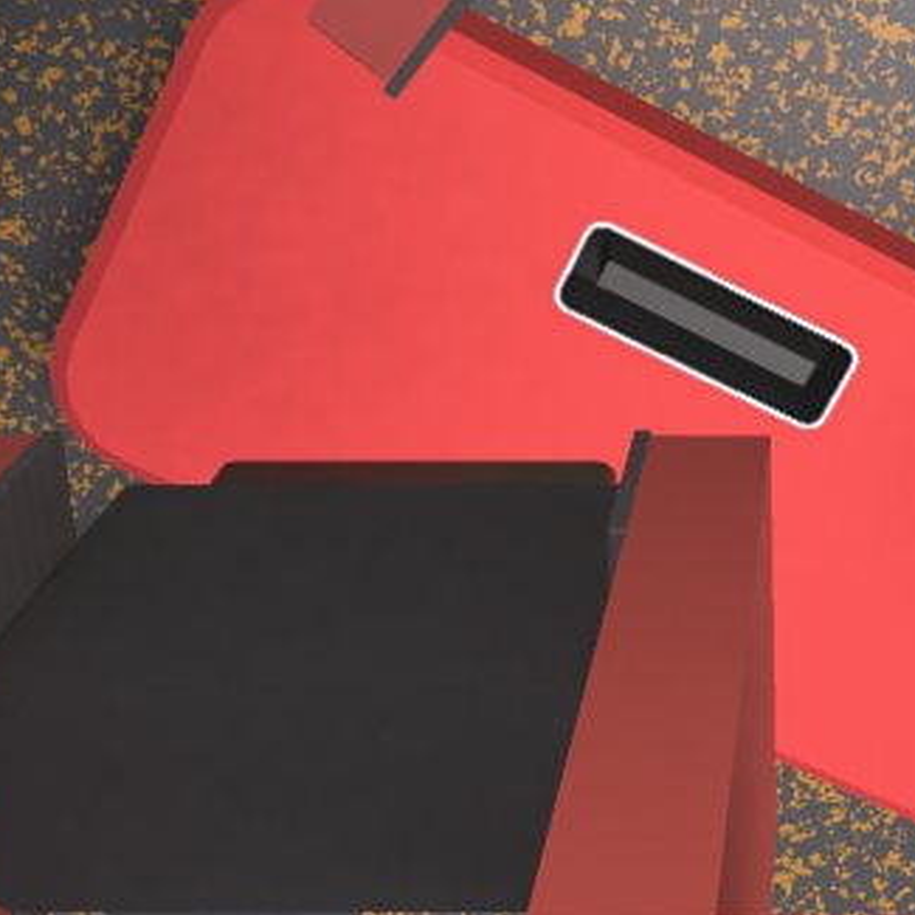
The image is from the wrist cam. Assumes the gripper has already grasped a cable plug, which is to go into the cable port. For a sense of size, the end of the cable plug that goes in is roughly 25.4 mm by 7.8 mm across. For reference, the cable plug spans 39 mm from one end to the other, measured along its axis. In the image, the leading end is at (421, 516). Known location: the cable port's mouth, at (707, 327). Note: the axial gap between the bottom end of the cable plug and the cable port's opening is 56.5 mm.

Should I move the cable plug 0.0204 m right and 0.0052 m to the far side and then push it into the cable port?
Not yet. Tilt the cable plug's tail end 5° right and 2° to the far side, pivoting on its leading end. Twist it 29° clockwise, as seen from its tail end. Then make that move, and guide it straight in.
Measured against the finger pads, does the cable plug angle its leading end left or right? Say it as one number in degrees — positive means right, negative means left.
0
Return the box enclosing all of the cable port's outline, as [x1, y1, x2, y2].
[553, 220, 859, 430]
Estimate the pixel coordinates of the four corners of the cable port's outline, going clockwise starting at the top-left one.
(595, 220), (859, 352), (814, 430), (553, 301)
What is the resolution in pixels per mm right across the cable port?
11.5
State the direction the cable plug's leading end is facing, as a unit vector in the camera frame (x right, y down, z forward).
[0.00, -0.40, 0.92]
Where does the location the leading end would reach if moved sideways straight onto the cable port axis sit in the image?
(732, 606)
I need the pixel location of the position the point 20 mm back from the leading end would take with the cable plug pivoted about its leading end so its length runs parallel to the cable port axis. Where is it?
(393, 657)
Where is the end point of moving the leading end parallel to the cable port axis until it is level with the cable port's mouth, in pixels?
(473, 253)
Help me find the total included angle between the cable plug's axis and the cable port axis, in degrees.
6
